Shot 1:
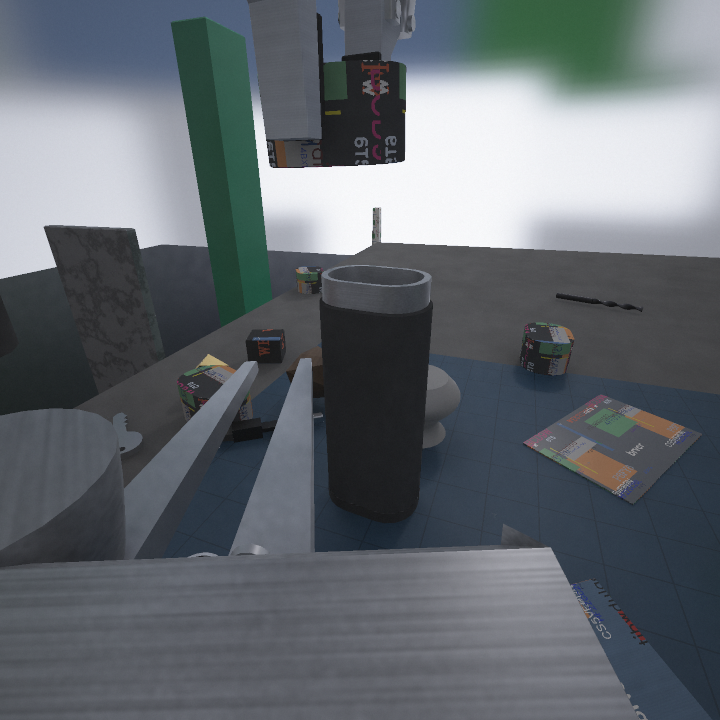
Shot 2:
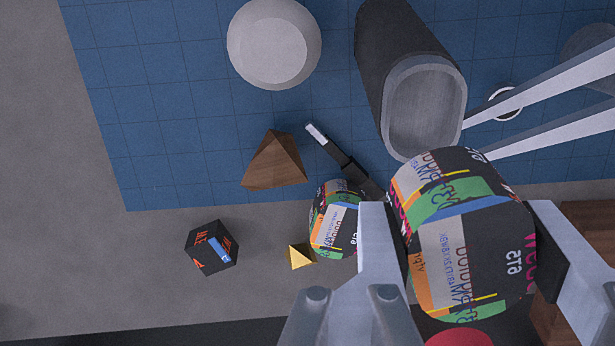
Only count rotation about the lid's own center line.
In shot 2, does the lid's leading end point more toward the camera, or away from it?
away

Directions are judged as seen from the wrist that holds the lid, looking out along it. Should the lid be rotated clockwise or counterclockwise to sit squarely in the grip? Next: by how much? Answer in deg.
16° clockwise
